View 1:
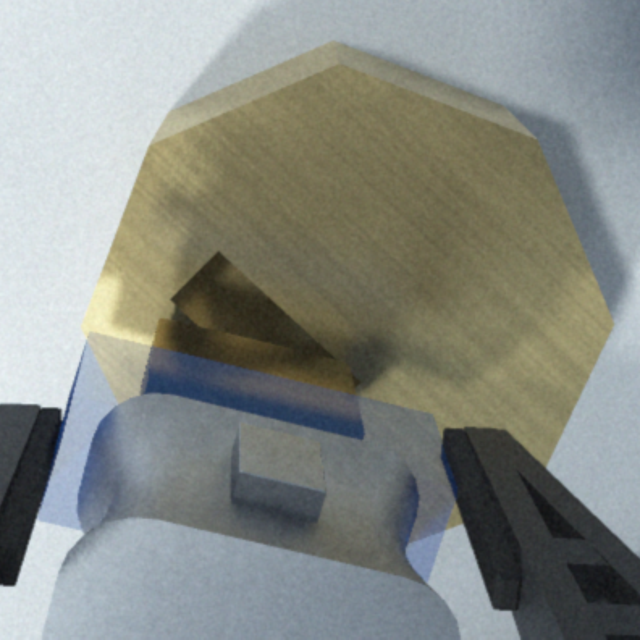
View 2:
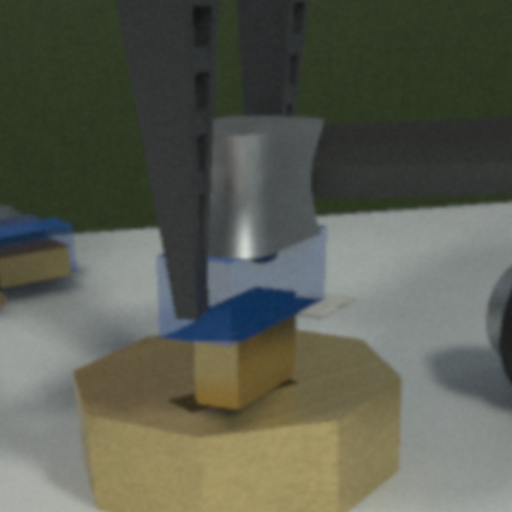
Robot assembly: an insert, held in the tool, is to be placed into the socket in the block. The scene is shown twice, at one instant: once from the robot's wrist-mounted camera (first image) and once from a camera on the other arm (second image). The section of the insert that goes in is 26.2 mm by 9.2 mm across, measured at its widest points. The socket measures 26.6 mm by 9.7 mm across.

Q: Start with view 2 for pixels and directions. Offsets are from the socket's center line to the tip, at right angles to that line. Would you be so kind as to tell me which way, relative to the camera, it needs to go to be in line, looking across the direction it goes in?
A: Away from the camera
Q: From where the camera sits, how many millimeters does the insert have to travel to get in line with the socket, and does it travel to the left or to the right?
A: 3 mm, to the left
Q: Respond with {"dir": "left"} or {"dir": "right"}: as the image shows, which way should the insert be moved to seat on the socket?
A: {"dir": "left"}
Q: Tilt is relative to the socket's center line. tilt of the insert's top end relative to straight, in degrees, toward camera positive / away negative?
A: -2.9°
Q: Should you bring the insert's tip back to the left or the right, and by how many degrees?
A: The right, 2.3°
